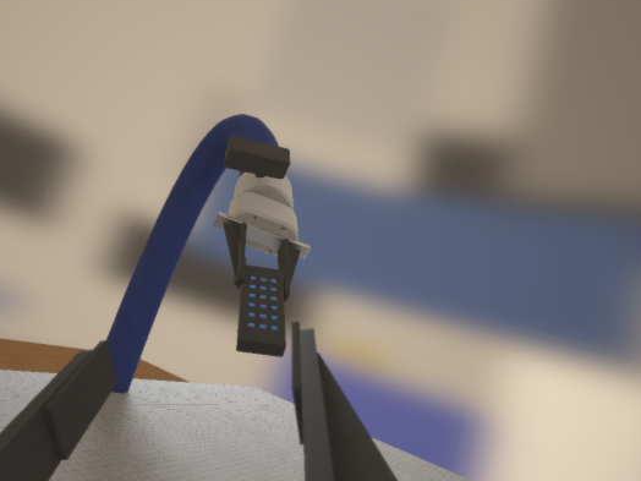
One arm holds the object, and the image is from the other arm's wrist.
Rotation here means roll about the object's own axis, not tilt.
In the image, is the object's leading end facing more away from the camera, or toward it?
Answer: toward
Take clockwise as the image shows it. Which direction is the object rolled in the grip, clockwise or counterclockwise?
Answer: counterclockwise
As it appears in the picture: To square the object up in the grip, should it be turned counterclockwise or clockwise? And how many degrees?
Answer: clockwise, 14.1°
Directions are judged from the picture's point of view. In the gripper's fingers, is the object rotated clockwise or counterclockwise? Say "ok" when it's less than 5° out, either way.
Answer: counterclockwise
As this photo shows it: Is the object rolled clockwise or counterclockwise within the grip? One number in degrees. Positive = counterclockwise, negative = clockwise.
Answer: 14.1
